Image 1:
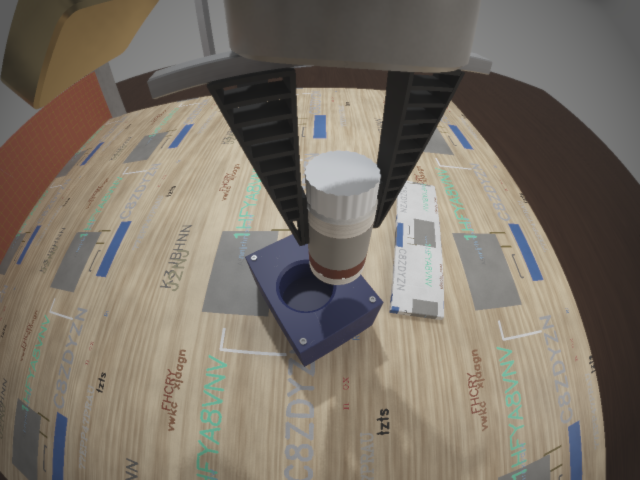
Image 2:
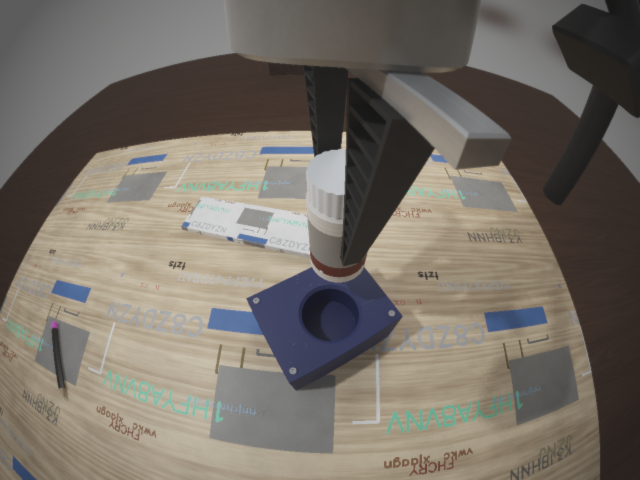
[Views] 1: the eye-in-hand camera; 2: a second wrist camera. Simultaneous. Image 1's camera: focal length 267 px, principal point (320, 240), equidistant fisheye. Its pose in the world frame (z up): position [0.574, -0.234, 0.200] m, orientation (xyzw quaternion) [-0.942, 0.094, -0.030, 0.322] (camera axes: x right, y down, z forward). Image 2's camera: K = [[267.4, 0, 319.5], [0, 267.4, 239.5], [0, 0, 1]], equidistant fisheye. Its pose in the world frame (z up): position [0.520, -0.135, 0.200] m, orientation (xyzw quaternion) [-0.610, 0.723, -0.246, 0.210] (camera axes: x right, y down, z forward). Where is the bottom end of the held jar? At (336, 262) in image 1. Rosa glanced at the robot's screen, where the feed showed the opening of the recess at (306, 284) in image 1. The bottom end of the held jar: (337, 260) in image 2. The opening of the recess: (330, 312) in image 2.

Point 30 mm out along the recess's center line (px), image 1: (303, 259)
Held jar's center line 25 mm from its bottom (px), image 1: (338, 233)
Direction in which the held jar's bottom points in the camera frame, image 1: [0.01, 0.62, 0.79]
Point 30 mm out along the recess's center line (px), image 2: (332, 291)
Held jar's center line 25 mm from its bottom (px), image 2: (339, 231)
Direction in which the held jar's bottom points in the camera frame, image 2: [0.01, 0.60, 0.80]
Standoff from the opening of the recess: 31 mm
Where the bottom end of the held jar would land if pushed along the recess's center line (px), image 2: (335, 286)
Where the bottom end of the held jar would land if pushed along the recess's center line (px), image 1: (334, 288)

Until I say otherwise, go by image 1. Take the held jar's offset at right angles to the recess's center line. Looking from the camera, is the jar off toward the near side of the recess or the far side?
Near side

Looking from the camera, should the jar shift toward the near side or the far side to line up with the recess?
Far side

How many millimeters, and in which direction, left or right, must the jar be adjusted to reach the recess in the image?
19 mm, left
